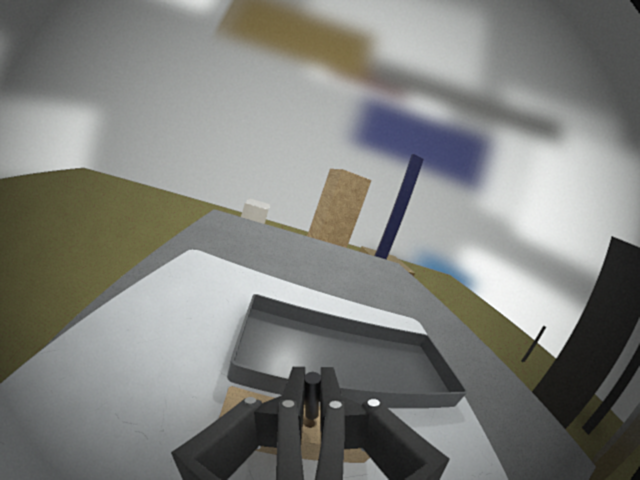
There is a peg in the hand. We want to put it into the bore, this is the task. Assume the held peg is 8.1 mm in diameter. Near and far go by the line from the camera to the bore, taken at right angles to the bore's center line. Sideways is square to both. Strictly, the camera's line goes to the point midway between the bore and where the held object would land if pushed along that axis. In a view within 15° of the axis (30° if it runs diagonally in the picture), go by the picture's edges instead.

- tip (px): (311, 414)
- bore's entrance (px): (309, 421)
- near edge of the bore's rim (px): (306, 426)
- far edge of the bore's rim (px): (312, 417)
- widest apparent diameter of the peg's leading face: 14 px
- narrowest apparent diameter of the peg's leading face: 11 px
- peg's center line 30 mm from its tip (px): (312, 383)
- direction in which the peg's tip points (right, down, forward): [0.00, 0.95, 0.31]
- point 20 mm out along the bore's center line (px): (320, 404)
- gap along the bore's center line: 9.6 mm
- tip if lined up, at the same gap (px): (314, 413)
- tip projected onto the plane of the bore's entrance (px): (306, 422)

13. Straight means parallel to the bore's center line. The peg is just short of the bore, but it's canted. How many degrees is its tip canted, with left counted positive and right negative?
-15°

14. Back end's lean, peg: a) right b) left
b

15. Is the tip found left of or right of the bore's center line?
left

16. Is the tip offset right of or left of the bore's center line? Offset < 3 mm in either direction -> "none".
none

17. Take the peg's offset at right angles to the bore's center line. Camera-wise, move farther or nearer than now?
Farther

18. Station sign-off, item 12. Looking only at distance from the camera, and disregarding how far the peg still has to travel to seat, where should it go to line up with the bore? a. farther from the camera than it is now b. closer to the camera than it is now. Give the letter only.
a

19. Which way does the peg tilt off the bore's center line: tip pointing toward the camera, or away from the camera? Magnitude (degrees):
away, 11 deg

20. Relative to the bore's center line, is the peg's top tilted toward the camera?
yes
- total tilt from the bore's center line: 19 deg
